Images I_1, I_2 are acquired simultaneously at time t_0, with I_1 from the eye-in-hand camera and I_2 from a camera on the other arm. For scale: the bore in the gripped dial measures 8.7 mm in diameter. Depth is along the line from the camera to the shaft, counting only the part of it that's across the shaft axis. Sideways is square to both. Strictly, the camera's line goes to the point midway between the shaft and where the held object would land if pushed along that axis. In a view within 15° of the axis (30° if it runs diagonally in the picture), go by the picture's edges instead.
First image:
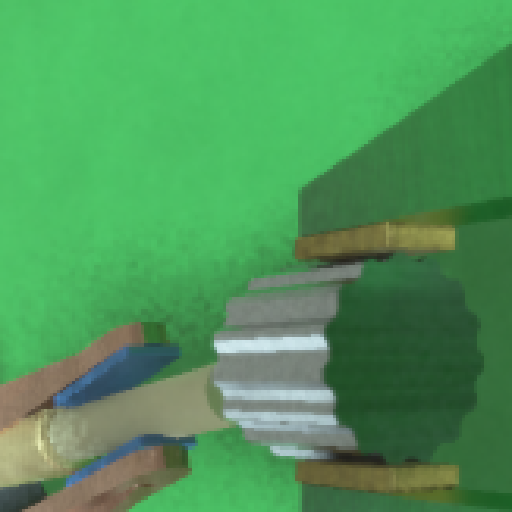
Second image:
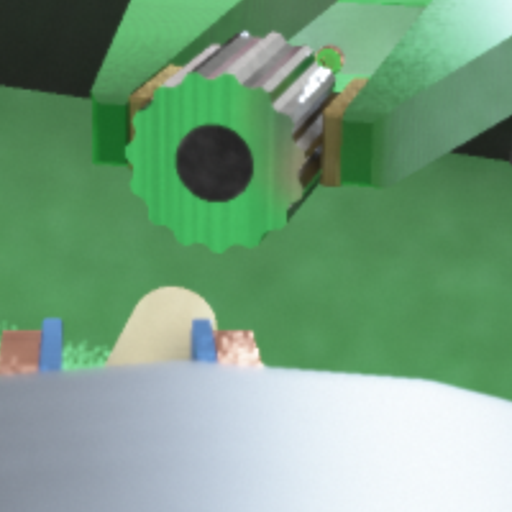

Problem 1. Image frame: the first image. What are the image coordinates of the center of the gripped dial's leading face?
(291, 361)

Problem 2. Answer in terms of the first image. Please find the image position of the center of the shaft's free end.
(233, 392)

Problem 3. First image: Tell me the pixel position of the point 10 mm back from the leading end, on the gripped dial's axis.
(346, 360)

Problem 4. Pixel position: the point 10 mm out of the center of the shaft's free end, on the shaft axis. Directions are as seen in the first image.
(279, 379)

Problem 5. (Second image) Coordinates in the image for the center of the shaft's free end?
(173, 328)

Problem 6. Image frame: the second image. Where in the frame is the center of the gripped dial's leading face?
(214, 163)

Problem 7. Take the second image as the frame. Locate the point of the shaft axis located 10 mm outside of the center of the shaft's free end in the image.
(187, 298)

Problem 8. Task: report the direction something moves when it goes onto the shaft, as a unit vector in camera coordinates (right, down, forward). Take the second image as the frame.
[-0.17, 0.31, -0.93]

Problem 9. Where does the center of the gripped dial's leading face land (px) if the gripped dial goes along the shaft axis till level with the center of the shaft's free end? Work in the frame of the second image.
(181, 225)

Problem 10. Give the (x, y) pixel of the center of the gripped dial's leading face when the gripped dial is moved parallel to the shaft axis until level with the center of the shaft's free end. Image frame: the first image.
(166, 397)

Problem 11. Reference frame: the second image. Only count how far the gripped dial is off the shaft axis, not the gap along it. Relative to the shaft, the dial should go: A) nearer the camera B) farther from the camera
B

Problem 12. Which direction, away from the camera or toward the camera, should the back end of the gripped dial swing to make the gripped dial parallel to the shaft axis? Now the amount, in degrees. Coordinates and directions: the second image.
7° away

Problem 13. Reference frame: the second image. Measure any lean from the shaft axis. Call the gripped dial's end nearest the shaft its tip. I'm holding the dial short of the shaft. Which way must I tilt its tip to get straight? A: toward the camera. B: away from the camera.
A

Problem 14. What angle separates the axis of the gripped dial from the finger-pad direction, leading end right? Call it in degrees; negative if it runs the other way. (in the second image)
0

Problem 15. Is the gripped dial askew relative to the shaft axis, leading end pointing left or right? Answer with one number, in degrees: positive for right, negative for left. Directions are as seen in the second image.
-7
